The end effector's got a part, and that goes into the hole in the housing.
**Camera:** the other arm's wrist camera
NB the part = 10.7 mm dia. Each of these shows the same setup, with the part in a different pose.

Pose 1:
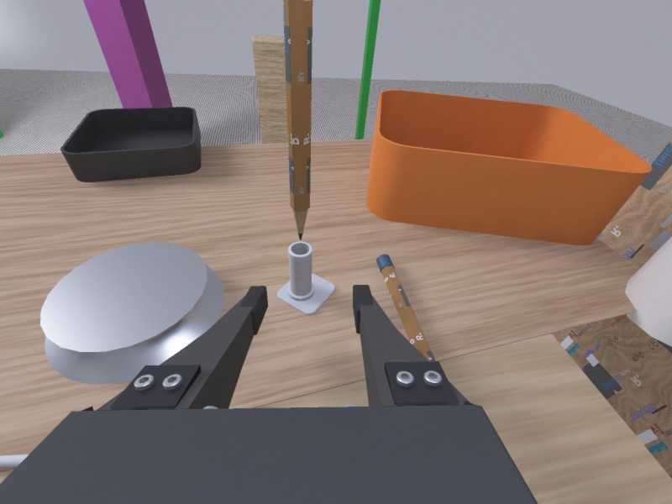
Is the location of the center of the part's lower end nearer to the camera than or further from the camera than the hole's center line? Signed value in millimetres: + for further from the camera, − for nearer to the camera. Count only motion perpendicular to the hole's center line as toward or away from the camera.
0.2
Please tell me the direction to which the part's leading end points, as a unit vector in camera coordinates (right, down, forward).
[-0.07, 0.75, 0.66]
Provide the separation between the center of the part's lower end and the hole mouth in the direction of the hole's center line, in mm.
7.0 mm

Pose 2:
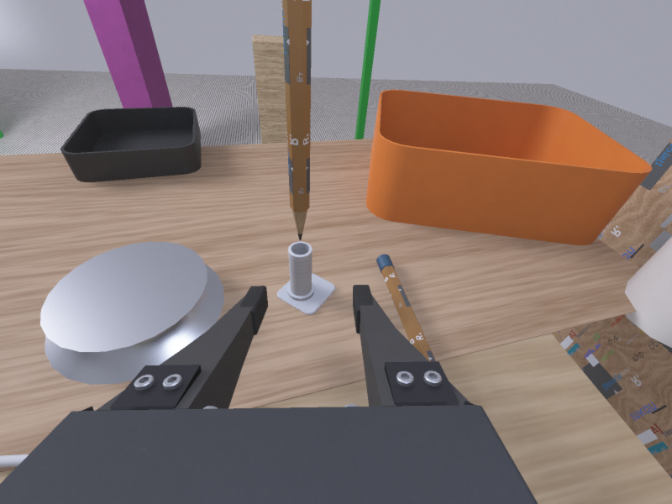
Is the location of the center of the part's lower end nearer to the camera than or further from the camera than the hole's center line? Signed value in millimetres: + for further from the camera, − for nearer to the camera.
0.0
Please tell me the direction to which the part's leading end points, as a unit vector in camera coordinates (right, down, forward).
[-0.07, 0.75, 0.66]
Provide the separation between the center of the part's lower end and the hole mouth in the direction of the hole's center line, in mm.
6.9 mm

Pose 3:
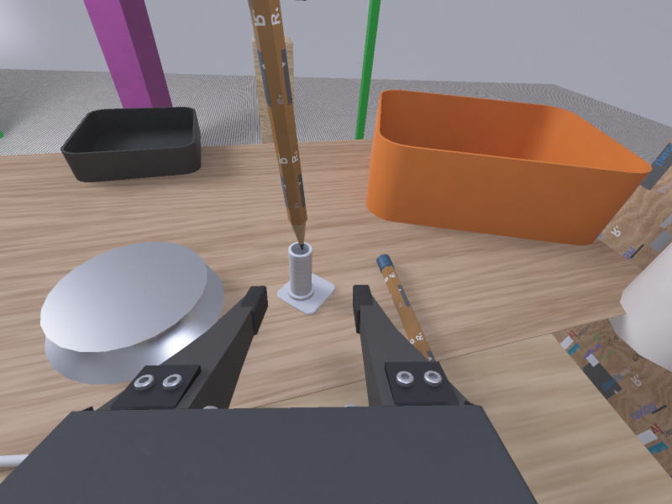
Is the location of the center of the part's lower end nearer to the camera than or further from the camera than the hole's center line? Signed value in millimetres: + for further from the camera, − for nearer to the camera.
-2.1
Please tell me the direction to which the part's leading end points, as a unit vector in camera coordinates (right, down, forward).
[0.03, 0.71, 0.71]
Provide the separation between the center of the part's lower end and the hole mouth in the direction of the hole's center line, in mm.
1.1 mm

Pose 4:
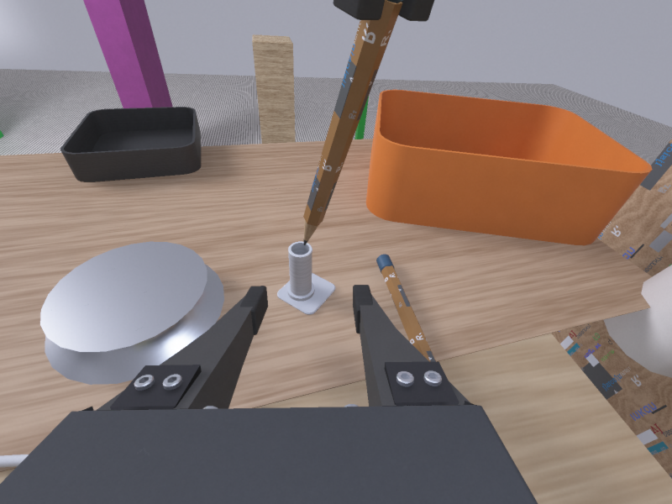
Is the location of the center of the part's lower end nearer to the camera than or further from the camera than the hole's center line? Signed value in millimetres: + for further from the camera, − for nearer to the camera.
-1.1
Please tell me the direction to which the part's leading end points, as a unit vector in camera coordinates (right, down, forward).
[-0.28, 0.59, 0.76]
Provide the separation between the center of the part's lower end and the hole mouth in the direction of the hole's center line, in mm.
4.1 mm

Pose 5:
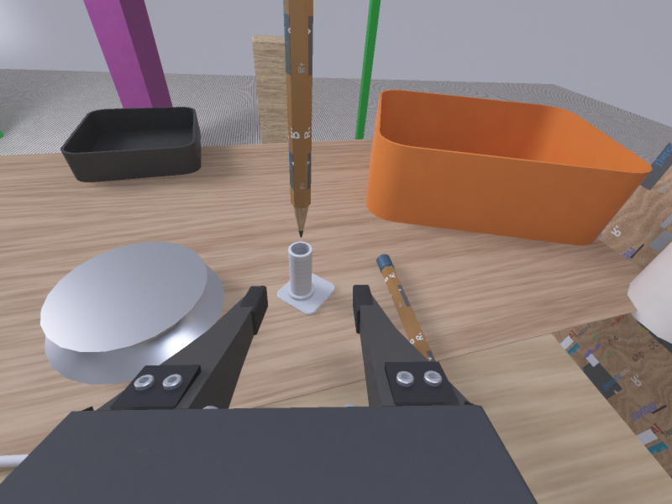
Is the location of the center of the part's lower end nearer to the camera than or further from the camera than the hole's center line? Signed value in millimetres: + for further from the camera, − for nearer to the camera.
-1.9
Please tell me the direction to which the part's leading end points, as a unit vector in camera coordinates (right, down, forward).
[-0.07, 0.75, 0.66]
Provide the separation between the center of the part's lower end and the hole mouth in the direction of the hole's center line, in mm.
10.6 mm

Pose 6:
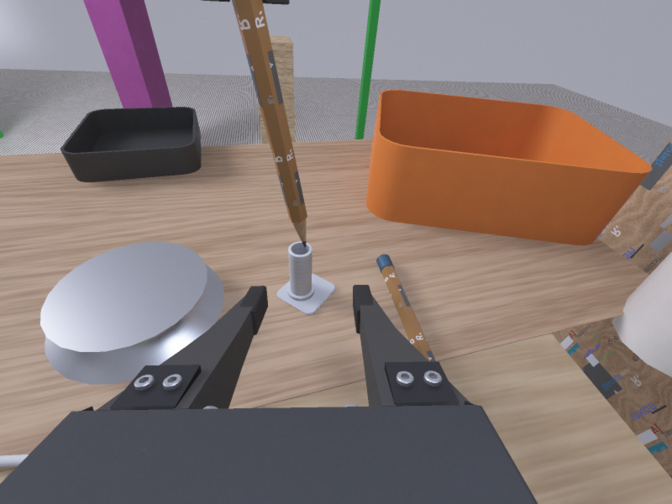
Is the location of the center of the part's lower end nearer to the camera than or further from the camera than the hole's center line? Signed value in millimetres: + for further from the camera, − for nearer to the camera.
1.5
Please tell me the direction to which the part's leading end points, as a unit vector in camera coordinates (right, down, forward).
[0.10, 0.71, 0.70]
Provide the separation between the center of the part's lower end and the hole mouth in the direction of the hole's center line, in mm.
0.2 mm

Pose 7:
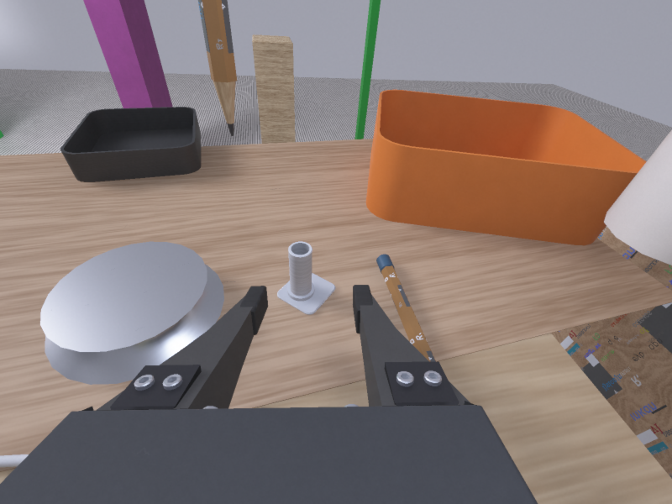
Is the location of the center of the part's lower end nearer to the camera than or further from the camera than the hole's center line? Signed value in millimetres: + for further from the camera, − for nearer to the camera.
8.0
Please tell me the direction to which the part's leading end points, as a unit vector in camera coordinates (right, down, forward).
[-0.07, 0.78, 0.63]
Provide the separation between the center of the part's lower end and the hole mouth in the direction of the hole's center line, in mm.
66.1 mm

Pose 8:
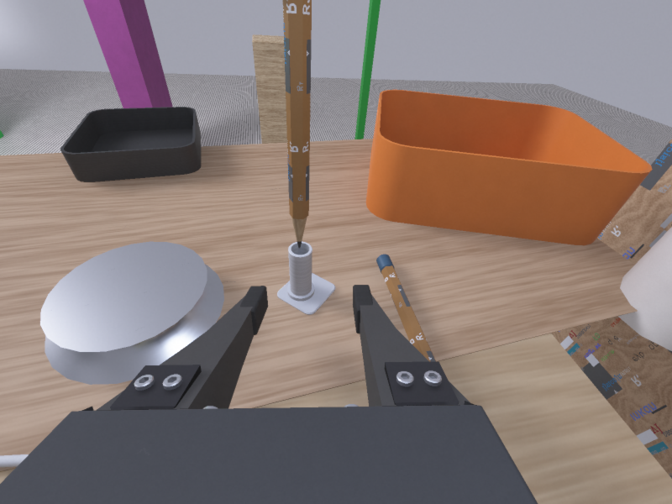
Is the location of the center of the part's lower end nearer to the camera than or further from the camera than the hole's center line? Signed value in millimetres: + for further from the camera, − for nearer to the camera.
-2.6
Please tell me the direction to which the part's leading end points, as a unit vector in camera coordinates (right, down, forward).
[-0.07, 0.79, 0.62]
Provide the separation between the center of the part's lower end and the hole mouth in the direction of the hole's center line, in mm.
3.0 mm
